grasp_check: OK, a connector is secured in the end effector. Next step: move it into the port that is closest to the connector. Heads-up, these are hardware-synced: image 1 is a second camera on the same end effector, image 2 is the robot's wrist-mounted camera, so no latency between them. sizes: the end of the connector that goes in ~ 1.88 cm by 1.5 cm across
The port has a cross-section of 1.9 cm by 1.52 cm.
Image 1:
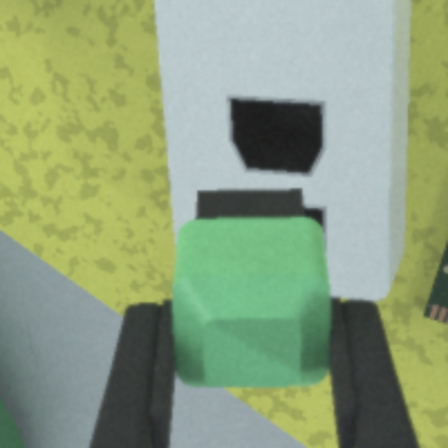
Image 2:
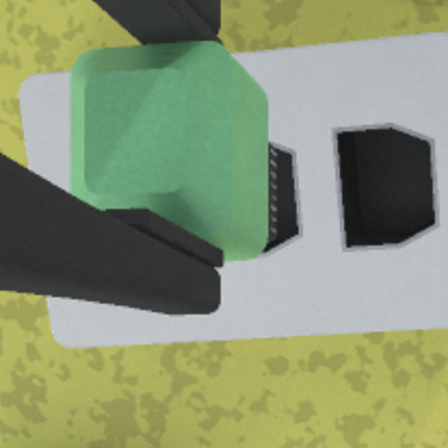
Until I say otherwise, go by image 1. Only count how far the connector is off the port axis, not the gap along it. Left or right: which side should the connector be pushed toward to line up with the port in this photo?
left

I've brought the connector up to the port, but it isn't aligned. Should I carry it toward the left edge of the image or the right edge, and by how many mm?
The left edge, 4 mm

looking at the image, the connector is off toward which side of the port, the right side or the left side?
the right side

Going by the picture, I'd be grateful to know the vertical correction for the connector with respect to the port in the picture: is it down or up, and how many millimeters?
Up, 4 mm

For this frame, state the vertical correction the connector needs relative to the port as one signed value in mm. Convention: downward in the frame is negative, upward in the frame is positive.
+4 mm

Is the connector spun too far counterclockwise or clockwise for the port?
Clockwise

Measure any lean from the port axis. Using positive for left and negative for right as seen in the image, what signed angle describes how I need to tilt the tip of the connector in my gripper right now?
-17°

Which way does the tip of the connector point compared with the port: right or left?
Left

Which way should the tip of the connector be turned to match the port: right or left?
Right
